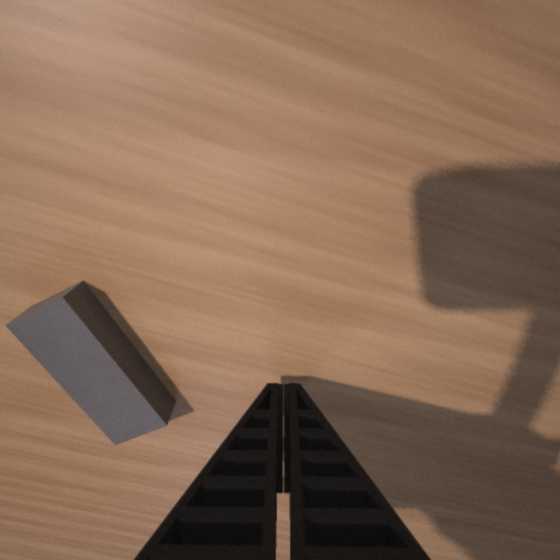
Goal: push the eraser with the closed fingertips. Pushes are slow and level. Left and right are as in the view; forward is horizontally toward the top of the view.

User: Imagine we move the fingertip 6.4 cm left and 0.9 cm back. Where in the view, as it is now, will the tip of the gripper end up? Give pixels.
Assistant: (118, 416)

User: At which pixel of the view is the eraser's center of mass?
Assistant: (100, 367)

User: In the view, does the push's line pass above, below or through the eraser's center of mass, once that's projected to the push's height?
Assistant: Below it

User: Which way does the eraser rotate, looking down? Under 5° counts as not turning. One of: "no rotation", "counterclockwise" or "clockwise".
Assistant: clockwise

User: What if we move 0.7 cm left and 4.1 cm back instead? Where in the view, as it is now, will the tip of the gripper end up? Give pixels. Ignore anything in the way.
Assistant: (265, 475)

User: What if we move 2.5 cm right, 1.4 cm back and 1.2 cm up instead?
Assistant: (353, 455)
